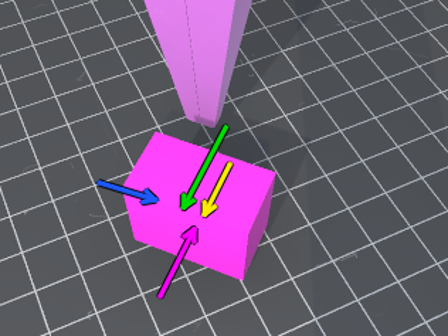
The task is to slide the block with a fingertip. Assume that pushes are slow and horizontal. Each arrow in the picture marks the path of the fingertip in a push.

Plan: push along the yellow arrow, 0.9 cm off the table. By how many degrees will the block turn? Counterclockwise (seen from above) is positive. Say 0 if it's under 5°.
0

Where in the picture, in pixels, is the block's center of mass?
[200, 208]

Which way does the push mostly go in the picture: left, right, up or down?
down
